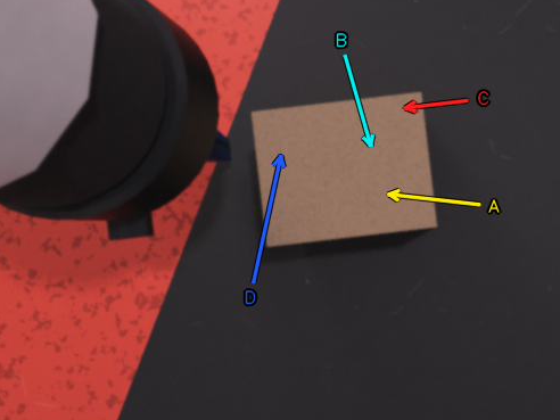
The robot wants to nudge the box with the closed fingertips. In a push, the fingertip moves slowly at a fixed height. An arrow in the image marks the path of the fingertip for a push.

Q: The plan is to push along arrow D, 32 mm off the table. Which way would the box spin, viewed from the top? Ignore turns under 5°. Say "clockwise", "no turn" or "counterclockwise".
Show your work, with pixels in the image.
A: The push goes from [253, 282] to [280, 156].
In the image, it goes mostly up.
The center of mass is at [354, 175].
The push's line passes left of the center of mass.
Pushing up, left of the center of mass, turns it clockwise.
Answer: clockwise
